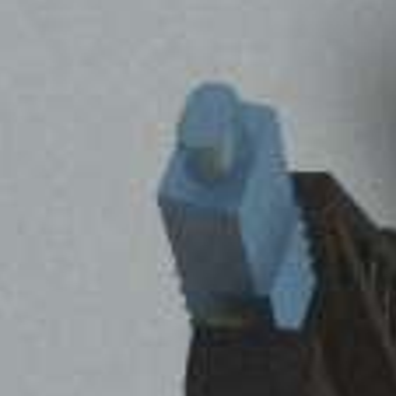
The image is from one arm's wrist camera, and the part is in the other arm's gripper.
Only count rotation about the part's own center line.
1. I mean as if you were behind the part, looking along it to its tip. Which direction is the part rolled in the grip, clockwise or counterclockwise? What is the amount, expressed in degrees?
Counterclockwise, 11°
